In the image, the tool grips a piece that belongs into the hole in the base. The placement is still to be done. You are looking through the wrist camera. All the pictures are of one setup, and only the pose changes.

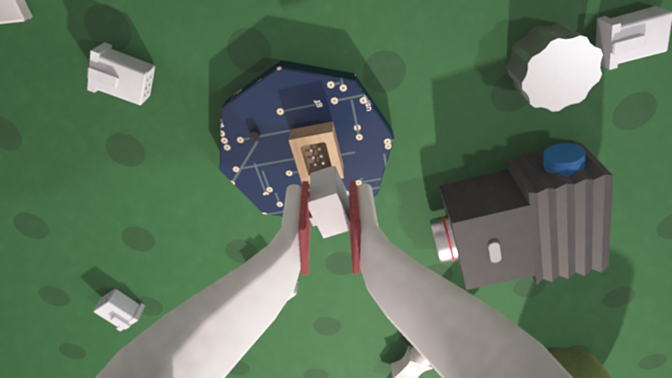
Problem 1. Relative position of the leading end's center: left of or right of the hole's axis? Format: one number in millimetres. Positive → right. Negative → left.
4.0
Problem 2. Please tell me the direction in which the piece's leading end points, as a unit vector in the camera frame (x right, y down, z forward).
[-0.03, -0.57, 0.82]

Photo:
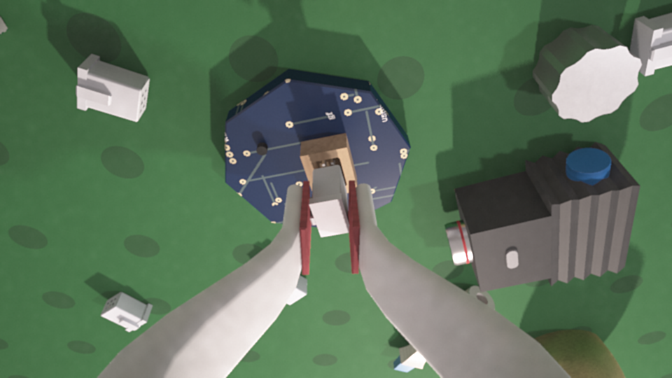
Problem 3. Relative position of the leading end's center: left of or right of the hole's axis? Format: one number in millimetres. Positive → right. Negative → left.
0.0
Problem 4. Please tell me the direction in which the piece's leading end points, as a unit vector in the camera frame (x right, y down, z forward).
[-0.02, -0.66, 0.75]

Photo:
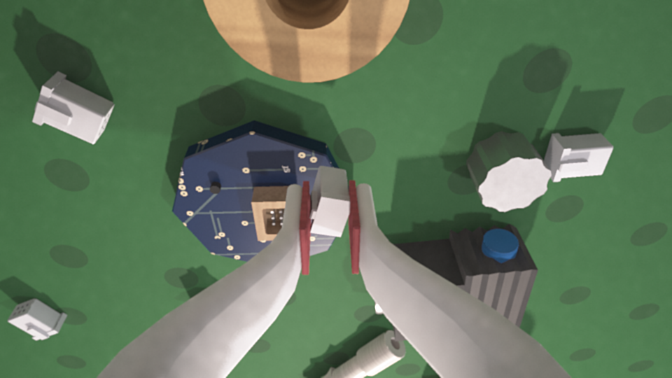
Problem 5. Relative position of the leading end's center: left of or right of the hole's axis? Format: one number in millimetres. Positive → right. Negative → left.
14.3
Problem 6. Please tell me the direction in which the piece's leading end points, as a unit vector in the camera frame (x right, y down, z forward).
[-0.07, -0.62, 0.78]

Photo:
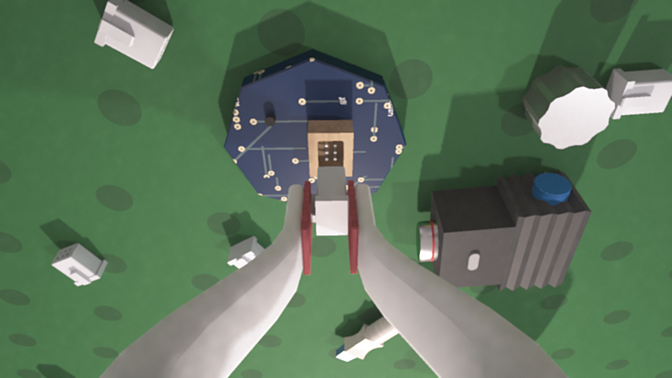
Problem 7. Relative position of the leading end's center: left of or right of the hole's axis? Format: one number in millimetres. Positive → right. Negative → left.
0.0
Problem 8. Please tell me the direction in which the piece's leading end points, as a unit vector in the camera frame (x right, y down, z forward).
[-0.02, -0.66, 0.75]
